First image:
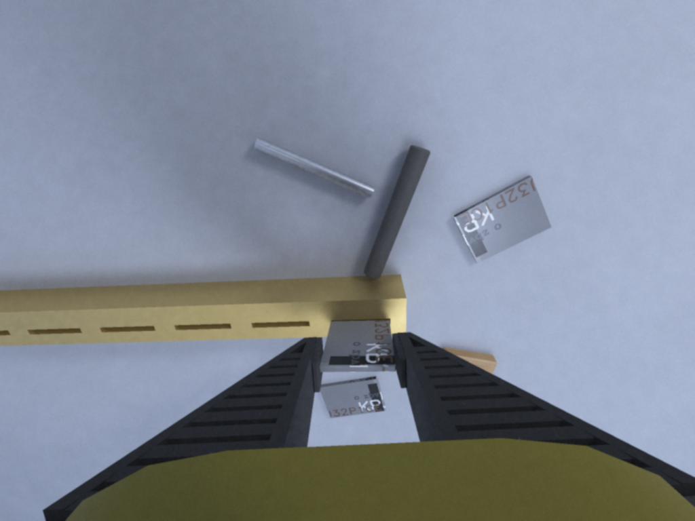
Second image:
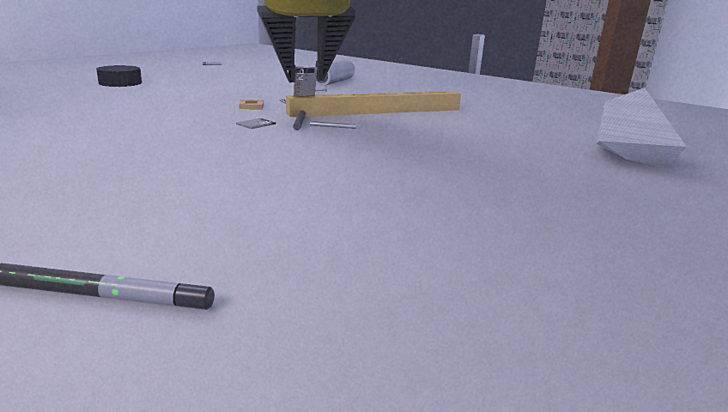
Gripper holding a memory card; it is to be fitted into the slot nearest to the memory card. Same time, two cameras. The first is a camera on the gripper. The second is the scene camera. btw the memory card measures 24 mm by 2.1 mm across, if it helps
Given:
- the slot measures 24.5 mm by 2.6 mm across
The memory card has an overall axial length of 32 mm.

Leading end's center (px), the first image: (360, 322)
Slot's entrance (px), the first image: (360, 322)
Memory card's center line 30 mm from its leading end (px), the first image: (357, 365)
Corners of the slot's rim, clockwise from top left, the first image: (330, 320), (390, 318), (390, 323), (331, 325)
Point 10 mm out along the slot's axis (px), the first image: (360, 337)
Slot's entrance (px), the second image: (303, 96)
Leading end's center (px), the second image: (304, 95)
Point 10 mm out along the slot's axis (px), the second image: (303, 87)
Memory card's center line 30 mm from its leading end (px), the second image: (305, 68)
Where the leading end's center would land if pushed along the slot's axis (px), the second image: (304, 96)
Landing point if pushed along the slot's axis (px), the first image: (360, 322)
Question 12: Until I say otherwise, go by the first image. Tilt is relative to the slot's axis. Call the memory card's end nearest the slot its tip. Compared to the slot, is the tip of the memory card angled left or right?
Right.
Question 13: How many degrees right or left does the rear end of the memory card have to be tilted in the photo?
2° right.
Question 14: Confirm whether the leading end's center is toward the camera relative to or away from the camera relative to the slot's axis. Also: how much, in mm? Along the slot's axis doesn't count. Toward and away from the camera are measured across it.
Away, 0.1 mm
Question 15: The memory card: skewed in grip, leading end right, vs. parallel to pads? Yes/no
Yes
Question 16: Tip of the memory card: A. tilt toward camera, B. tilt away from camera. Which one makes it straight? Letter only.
A
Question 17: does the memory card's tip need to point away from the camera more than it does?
no
